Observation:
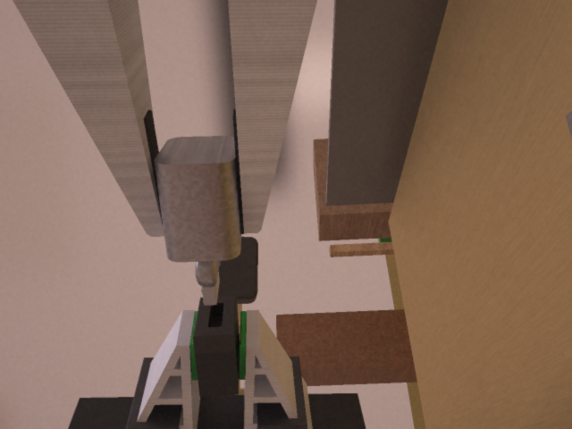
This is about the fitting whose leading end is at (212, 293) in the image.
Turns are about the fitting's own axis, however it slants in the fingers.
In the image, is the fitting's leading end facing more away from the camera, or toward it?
Away
